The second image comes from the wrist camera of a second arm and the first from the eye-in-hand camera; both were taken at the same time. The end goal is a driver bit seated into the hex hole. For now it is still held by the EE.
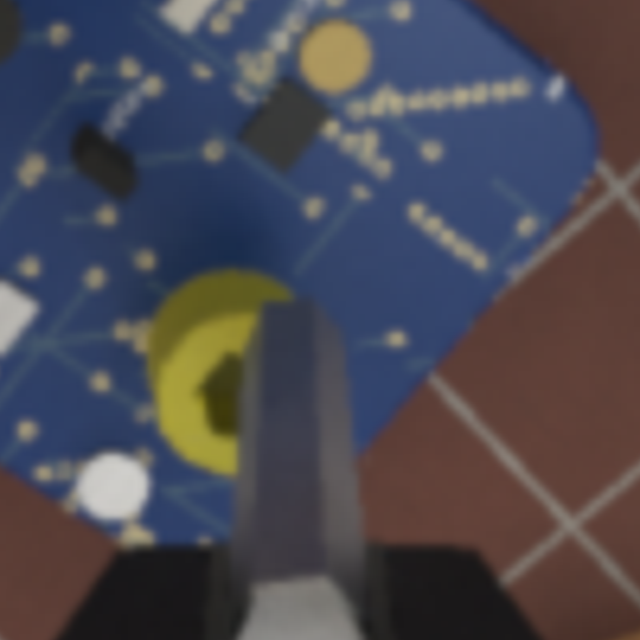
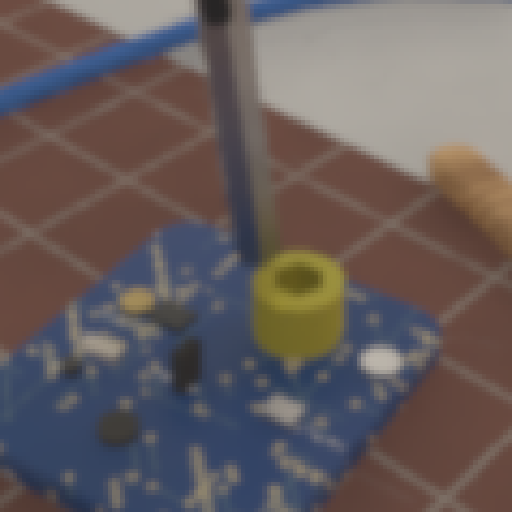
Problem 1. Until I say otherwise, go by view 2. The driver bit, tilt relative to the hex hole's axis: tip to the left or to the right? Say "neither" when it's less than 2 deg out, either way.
Right

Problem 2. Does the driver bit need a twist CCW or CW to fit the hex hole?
It needs a 17° twist CW.

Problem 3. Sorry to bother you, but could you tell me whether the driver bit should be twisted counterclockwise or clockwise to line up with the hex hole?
Clockwise

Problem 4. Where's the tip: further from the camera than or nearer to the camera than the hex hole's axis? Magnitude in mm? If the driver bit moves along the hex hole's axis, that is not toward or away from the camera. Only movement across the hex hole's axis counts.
Further, 3.4 mm

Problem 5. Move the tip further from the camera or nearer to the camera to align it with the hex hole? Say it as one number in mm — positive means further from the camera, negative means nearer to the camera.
-3.4

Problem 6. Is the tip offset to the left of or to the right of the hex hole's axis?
Left

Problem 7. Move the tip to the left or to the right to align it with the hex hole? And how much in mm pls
Right, 7.4 mm

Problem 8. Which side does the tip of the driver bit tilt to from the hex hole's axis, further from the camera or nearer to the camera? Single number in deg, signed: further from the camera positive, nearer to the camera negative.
+8

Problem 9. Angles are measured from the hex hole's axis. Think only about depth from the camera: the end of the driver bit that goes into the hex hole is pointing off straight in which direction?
Away from the camera
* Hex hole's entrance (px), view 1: x=244, y=397
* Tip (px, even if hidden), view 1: x=293, y=339
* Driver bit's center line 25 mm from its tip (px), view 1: x=294, y=420
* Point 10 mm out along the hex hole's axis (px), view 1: x=257, y=440
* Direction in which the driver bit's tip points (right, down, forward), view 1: [0.00, -0.34, 0.94]
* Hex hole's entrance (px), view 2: x=298, y=278
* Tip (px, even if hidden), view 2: x=257, y=252
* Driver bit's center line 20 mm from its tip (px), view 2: x=245, y=172
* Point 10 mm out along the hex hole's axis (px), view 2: x=299, y=234
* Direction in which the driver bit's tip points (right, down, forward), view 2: [0.08, 0.76, 0.65]
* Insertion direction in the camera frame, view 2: [-0.01, 0.85, 0.53]
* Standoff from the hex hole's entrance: 3.3 mm
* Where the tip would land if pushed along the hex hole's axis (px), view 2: x=258, y=267
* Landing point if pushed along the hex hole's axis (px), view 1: x=288, y=326

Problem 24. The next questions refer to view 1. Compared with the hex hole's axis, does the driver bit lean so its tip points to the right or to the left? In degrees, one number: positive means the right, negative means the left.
+5
